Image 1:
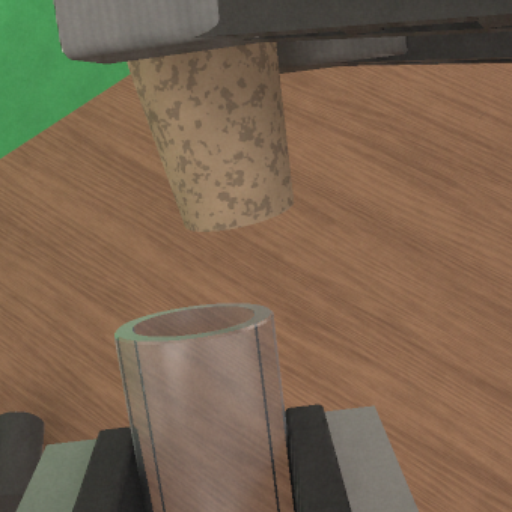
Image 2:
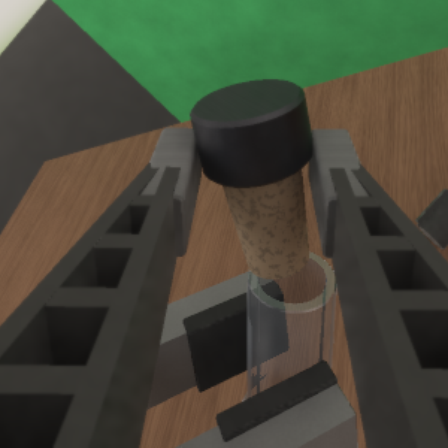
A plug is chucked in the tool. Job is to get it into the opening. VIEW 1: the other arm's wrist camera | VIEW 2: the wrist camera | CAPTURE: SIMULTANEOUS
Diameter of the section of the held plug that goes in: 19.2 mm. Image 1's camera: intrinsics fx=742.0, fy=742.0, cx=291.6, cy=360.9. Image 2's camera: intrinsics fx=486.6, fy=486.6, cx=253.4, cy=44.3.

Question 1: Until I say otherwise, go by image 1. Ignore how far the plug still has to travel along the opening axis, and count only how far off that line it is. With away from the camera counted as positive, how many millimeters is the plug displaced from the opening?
-10 mm

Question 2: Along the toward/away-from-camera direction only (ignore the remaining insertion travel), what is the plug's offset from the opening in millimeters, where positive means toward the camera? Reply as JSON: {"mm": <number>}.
{"mm": 10}

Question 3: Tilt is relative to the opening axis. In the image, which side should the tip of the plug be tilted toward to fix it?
Left

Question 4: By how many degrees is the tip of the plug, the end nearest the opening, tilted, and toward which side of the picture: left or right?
6° to the right

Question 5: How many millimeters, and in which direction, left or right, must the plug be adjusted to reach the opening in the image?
9 mm, left

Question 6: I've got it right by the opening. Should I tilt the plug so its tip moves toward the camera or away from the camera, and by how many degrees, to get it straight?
Tip toward the camera, 9°

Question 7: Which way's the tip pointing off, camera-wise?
Away from the camera.
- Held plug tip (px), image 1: (239,212)
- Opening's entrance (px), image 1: (194,320)
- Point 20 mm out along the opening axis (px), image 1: (175,192)
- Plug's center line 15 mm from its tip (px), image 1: (213,103)
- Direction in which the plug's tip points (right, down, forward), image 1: [0.19, 0.88, 0.43]
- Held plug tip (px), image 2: (278,256)
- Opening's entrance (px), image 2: (291,276)
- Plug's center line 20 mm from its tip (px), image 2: (264,186)
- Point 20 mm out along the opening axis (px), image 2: (293,215)
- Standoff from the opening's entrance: 17 mm
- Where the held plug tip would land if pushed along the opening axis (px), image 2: (277,310)
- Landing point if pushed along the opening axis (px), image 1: (253,326)

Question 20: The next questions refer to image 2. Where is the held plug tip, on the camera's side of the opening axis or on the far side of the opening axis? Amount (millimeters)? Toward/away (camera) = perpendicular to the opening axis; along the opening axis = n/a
12 mm to the camera's side

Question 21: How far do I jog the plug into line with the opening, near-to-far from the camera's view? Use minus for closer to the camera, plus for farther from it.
+12 mm
